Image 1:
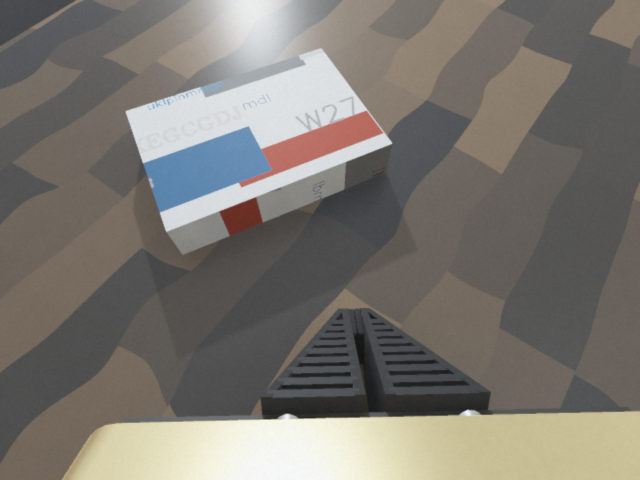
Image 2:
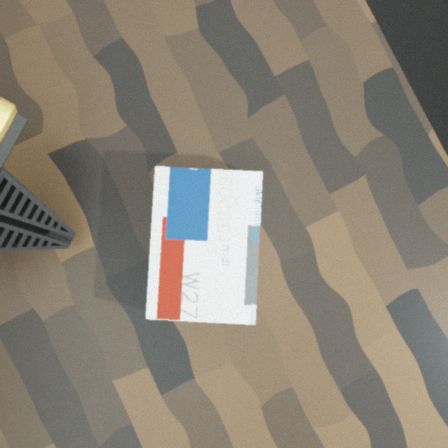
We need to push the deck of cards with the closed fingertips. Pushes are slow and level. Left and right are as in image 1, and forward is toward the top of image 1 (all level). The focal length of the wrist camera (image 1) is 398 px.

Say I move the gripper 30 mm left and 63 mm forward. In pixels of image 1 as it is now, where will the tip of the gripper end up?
(273, 169)

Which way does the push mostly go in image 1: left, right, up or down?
up

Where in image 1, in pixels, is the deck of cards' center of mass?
(258, 142)

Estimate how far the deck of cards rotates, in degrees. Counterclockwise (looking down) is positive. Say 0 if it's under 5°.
0
